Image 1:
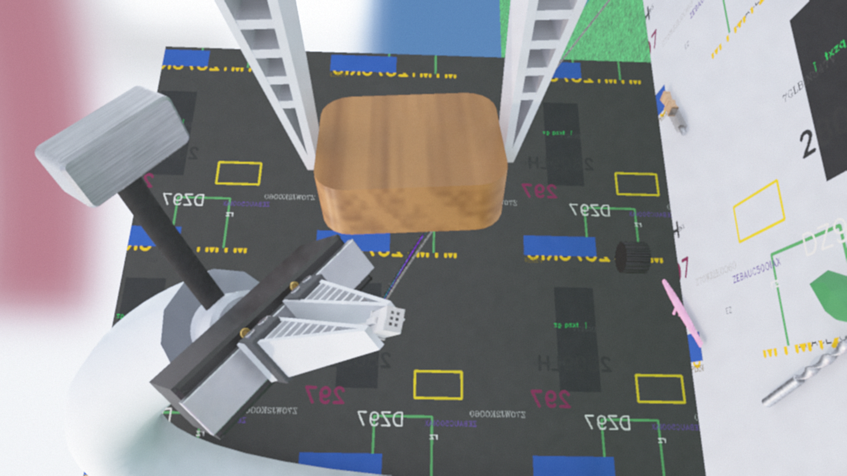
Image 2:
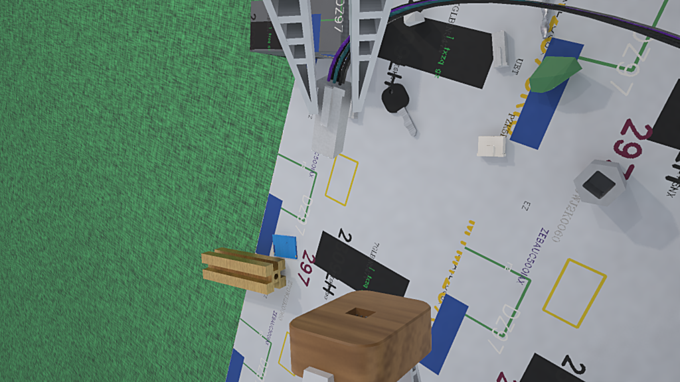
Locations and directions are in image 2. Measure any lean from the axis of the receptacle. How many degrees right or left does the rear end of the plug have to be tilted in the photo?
10° left.
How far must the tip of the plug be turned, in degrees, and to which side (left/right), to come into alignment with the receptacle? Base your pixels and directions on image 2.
10 degrees, right
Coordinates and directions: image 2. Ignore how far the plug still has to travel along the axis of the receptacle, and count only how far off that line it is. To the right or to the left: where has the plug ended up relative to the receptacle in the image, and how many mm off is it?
To the left, 9.5 mm
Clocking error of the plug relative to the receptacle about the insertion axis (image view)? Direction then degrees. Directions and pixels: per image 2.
CCW 9 deg
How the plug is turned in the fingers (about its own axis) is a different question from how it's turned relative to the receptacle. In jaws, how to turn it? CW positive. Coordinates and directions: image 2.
-32°
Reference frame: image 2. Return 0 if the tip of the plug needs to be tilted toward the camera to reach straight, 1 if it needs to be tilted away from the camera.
0
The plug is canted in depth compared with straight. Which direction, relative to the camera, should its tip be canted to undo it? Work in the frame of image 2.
Toward the camera
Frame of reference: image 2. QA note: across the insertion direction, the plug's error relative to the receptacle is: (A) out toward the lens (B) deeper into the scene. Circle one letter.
A
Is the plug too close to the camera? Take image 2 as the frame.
Yes.
